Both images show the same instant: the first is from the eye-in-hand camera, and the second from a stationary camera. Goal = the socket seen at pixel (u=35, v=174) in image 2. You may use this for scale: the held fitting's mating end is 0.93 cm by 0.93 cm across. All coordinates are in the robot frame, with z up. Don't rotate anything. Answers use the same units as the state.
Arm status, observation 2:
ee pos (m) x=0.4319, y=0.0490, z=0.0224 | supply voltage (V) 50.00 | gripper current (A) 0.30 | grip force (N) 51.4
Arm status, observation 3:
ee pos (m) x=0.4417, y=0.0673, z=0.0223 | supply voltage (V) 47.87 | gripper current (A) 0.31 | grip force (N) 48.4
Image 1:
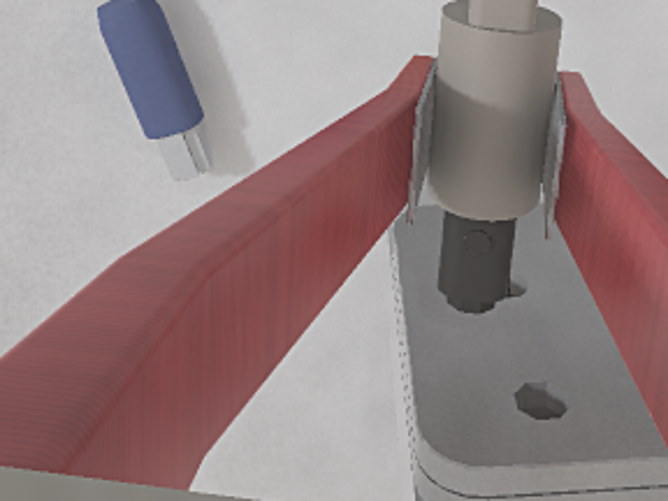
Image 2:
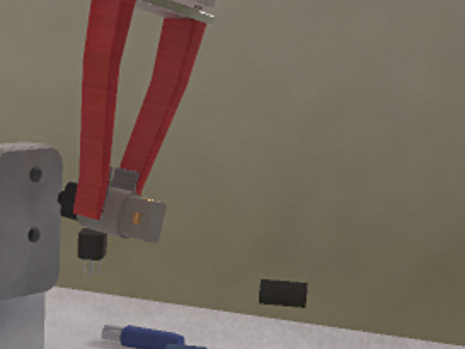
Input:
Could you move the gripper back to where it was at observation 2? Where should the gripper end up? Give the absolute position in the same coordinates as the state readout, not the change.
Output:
x=0.4319, y=0.0490, z=0.0224
